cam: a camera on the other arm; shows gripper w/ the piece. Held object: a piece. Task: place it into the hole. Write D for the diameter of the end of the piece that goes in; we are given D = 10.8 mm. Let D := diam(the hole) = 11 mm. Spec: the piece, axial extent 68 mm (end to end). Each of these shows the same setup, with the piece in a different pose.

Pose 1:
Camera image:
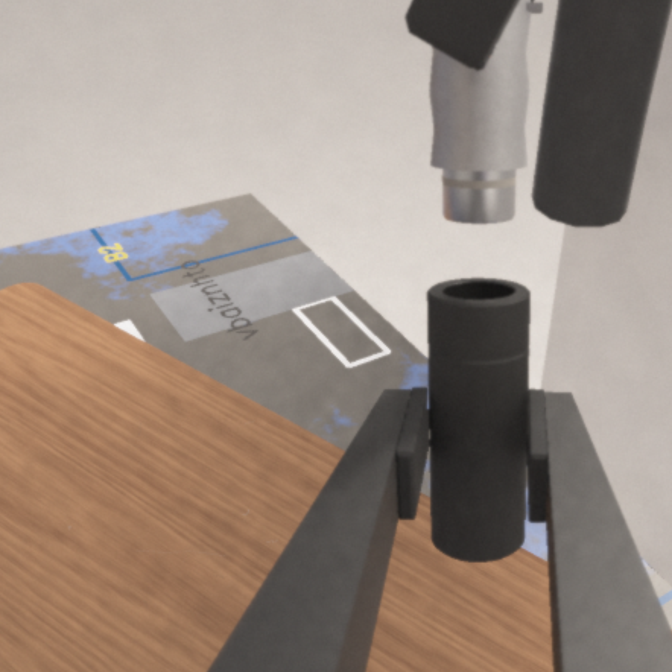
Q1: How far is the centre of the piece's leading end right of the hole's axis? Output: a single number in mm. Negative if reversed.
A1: 0.0
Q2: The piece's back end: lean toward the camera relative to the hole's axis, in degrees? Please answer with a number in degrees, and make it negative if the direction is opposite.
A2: 0

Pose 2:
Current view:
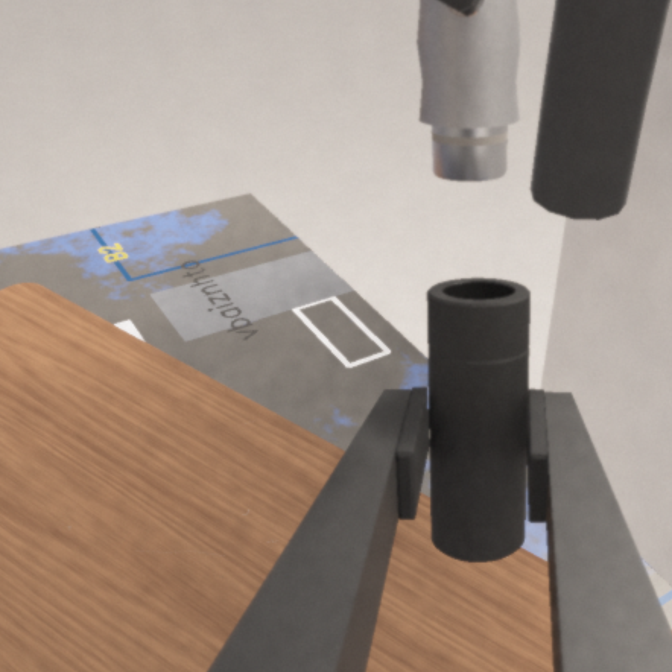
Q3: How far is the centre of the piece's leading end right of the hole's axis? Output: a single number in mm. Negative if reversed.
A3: -1.4
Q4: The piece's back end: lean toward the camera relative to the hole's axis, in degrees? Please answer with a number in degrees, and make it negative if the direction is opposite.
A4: 5

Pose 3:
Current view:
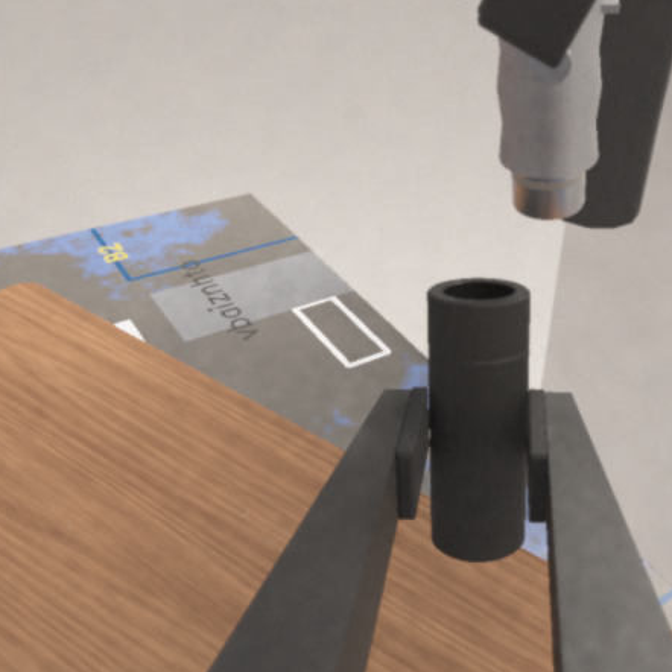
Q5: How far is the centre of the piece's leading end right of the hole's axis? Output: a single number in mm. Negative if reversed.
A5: 10.2
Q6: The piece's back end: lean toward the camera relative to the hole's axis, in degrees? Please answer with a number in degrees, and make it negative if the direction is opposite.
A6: 20

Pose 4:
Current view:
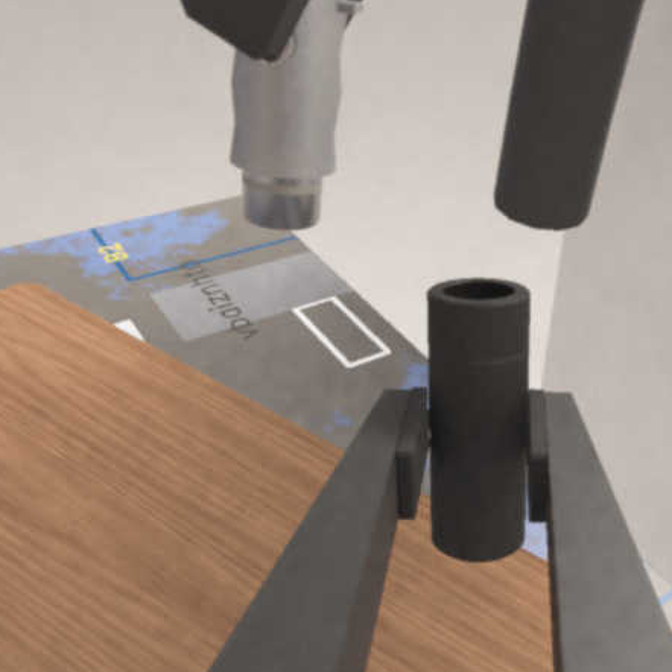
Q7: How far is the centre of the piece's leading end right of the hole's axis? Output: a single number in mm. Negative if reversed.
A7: -28.2
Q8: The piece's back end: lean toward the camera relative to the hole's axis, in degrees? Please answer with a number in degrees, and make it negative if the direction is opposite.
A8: 7
